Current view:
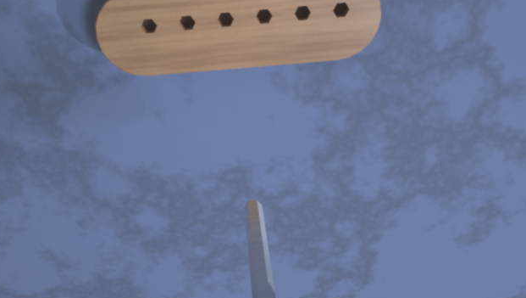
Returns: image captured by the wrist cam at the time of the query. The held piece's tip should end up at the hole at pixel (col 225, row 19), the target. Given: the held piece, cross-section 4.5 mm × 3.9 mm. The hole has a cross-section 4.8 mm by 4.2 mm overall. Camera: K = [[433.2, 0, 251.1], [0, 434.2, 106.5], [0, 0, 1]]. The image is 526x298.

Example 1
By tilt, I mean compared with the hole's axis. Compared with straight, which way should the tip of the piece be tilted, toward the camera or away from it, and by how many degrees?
Toward the camera, 2.0°
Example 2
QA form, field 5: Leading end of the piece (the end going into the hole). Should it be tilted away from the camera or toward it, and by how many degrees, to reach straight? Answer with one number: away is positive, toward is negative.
-2.0°
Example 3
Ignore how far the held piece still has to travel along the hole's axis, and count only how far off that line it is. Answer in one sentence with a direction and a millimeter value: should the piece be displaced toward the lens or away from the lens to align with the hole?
It should be displaced 34.6 mm toward the lens.
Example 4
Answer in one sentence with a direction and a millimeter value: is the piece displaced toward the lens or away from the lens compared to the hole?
It is displaced 34.6 mm away from the lens.
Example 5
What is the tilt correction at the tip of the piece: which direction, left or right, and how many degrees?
Right, 2.4°
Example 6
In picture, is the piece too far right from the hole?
Yes
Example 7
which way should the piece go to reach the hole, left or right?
left
